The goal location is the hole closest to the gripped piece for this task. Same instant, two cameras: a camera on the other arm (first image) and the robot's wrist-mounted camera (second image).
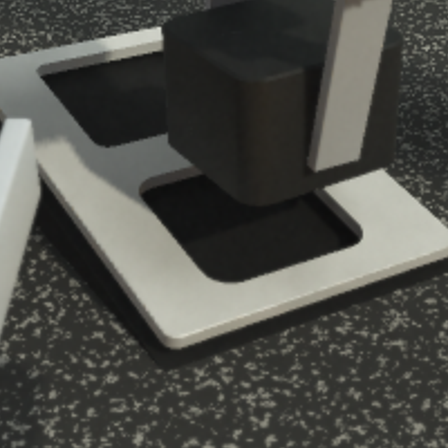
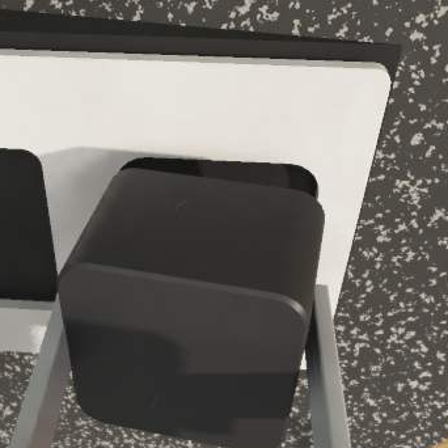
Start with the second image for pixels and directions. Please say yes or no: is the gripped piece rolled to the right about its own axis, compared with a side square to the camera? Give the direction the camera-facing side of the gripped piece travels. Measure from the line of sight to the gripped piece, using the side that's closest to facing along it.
No
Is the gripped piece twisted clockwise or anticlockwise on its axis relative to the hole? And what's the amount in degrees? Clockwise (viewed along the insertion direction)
0°
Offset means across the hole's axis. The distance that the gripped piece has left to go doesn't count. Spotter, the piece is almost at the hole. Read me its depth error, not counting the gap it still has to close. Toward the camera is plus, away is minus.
+8.3 mm
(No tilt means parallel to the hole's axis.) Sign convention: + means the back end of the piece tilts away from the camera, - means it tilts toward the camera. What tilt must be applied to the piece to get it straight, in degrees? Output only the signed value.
-2
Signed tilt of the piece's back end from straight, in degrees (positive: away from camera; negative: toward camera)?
+2°
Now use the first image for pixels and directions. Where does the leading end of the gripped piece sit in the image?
[279, 151]
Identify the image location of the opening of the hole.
[249, 210]
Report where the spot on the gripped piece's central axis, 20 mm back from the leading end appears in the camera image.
[279, 90]
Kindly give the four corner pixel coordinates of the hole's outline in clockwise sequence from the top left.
[128, 182], [277, 143], [375, 239], [216, 290]
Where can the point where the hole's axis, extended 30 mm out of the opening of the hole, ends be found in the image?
[260, 129]
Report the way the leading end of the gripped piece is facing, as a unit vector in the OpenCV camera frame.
[0.04, 0.83, 0.55]
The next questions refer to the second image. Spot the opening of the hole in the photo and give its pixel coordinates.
[212, 247]
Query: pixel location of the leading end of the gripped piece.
[210, 265]
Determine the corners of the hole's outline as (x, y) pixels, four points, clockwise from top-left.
[113, 155], [324, 165], [294, 323], [122, 313]
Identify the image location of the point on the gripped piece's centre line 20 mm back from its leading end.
[194, 316]
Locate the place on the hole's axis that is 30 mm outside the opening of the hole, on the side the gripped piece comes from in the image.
[208, 313]
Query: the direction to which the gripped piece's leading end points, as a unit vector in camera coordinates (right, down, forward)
[0.24, -0.72, 0.65]
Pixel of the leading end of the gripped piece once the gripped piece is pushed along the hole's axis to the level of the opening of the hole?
[213, 223]
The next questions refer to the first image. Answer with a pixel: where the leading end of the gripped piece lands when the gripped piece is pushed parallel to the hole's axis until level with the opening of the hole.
[271, 203]
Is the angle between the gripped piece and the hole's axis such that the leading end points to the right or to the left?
Right
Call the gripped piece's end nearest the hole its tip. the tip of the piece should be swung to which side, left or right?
left
